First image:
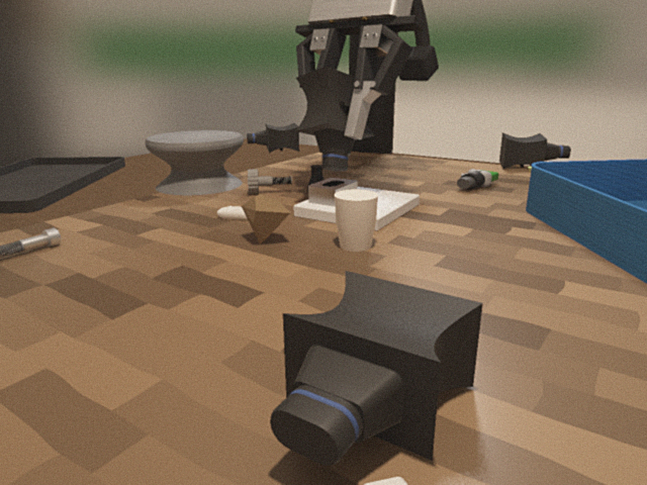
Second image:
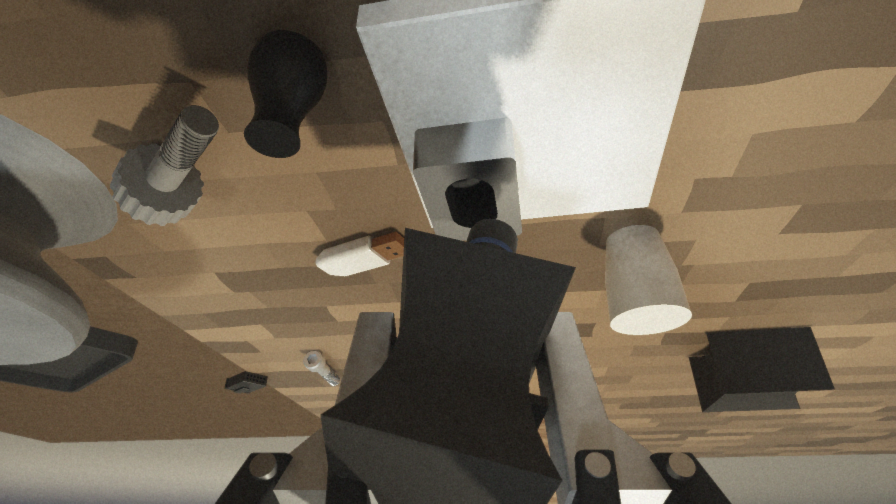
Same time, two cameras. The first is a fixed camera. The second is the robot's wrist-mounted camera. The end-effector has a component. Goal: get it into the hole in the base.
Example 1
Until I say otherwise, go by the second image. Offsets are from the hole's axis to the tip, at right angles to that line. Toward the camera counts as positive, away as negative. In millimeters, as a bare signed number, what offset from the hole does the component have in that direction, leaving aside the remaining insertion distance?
-4.1
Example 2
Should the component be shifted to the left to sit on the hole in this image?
Yes
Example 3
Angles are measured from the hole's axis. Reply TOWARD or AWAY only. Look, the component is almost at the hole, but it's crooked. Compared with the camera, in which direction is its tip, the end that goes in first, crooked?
AWAY
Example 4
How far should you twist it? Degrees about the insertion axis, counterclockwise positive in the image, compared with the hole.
+14
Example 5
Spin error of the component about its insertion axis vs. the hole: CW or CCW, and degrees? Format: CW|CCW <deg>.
CW 14
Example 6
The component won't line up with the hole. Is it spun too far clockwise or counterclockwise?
It's spun 14° too far clockwise.
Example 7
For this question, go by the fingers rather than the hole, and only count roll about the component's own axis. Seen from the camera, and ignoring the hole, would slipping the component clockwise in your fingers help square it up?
No
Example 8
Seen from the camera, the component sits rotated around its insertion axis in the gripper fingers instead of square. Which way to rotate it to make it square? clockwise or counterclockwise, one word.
counterclockwise
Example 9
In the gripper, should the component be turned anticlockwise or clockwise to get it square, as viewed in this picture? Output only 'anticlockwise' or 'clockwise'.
anticlockwise
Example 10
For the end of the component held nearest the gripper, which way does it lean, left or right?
left
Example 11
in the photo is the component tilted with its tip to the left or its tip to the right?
right
